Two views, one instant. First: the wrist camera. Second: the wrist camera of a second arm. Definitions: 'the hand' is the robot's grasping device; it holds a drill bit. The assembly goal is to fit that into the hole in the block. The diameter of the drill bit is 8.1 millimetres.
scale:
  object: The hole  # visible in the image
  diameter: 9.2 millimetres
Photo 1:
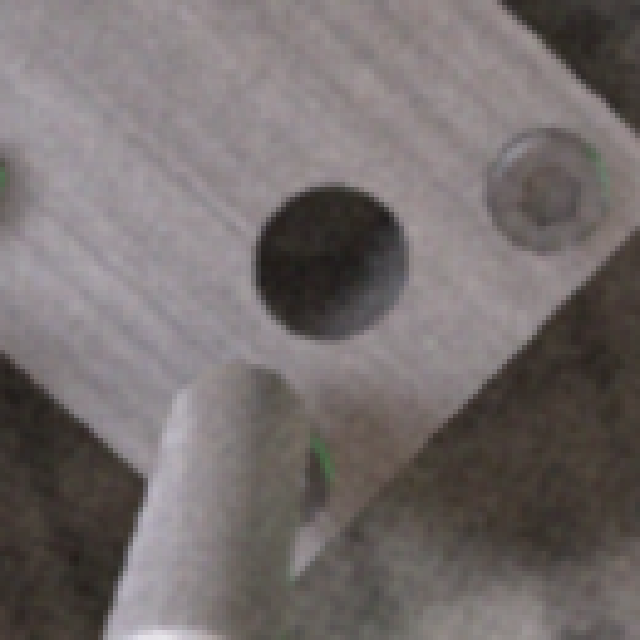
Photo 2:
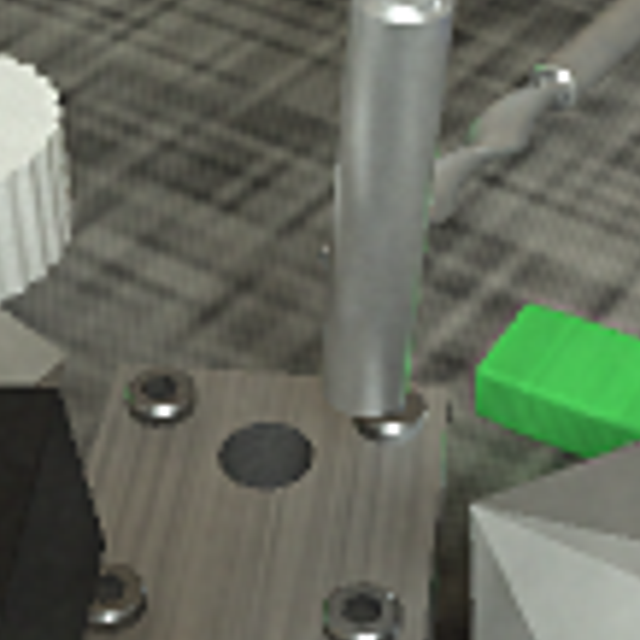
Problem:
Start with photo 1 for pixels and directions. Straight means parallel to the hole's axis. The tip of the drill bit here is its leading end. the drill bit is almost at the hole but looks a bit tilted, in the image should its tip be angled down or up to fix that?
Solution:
its tip should be angled down.
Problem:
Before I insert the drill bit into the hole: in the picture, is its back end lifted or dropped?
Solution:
Dropped
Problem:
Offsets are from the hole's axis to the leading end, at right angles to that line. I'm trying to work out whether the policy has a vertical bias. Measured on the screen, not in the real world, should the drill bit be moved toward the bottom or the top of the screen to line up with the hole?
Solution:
Top
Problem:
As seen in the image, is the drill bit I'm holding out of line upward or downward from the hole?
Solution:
downward
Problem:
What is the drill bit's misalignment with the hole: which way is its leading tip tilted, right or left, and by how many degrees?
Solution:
Right, 4 degrees
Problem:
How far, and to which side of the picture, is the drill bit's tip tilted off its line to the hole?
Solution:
4° to the right
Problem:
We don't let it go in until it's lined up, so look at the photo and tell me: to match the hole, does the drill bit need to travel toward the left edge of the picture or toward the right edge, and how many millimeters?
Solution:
Toward the right edge, 5.1 mm
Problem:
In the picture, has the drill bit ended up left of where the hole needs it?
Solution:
Yes
